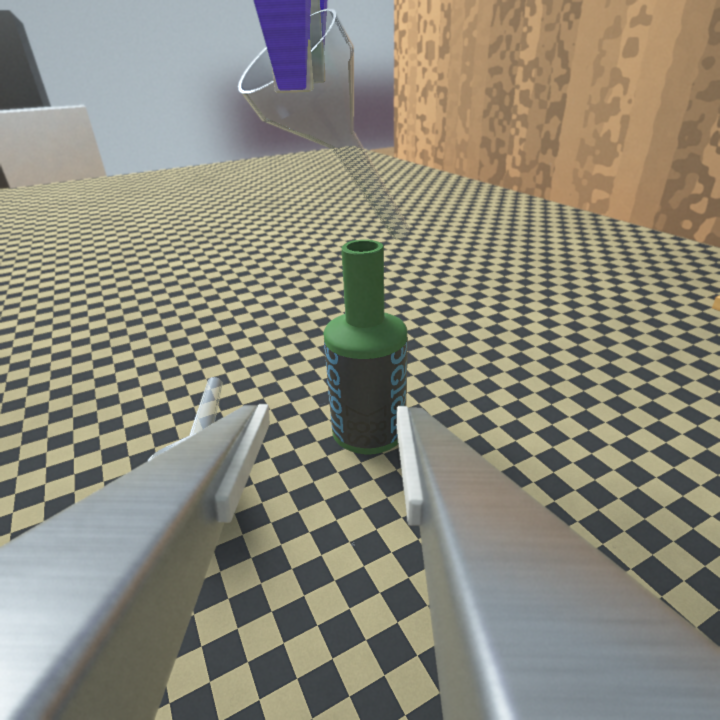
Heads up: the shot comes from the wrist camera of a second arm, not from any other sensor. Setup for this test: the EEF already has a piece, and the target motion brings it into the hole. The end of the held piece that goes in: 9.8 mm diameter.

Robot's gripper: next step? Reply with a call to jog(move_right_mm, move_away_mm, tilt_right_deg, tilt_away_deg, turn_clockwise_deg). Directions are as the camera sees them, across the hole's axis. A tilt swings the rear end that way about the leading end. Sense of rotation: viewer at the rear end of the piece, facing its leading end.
jog(-15.9, -3.7, 28, 21, 0)
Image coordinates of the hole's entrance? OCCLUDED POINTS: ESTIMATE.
(362, 246)
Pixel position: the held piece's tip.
(401, 232)
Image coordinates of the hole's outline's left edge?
(346, 246)
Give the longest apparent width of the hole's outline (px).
32 px
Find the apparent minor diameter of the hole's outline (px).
11 px
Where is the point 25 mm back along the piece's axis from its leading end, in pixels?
(371, 185)
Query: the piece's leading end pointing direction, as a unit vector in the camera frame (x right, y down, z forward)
[0.50, 0.52, 0.69]
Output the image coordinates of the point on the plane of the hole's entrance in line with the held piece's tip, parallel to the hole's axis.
(401, 242)
